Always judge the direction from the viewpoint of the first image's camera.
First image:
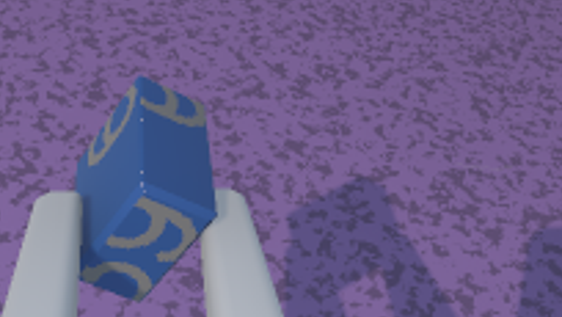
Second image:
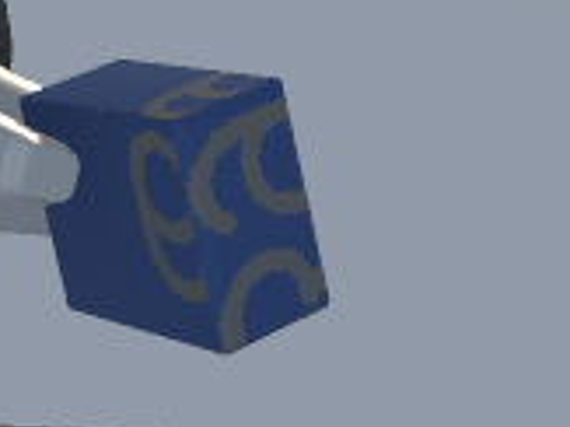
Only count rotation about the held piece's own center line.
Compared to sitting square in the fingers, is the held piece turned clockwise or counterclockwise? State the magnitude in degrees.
Clockwise, 31 deg
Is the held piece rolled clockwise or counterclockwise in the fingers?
Clockwise
